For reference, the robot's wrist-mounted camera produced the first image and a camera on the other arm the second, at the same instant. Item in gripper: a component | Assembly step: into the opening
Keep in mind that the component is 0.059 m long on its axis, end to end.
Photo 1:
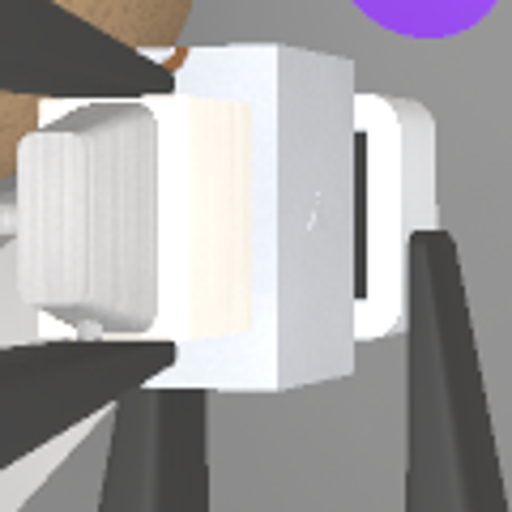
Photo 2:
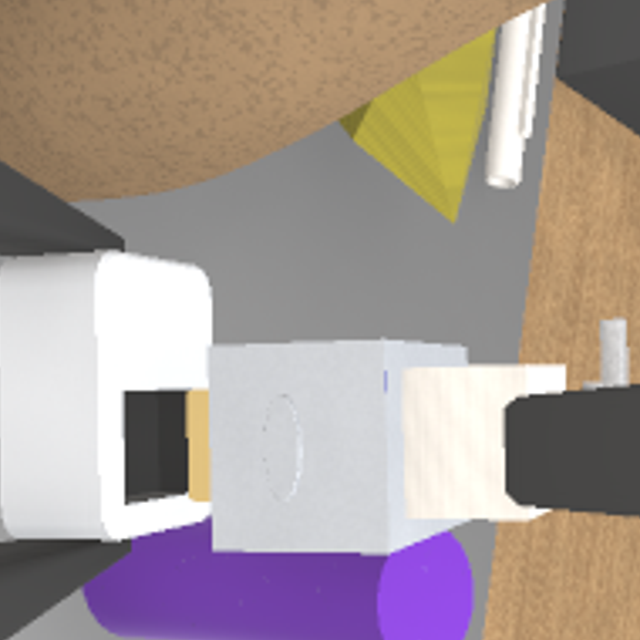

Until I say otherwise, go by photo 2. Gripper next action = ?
It's lined up and straight, so guide it straight in.
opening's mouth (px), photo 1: (316, 215)
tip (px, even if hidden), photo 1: (288, 216)
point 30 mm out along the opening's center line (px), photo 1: (219, 218)
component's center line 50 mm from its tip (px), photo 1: (97, 218)
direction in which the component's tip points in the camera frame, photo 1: [0.31, 0.02, 0.95]
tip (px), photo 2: (222, 441)
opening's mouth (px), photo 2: (165, 443)
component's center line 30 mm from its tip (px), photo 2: (425, 439)
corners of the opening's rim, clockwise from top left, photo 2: (122, 390), (201, 389), (203, 490), (125, 505)
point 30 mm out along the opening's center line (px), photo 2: (361, 441)
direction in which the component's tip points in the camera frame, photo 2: [-0.95, 0.03, 0.31]
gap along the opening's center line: 9.1 mm
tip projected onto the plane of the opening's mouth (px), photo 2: (165, 442)
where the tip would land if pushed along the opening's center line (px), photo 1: (315, 215)
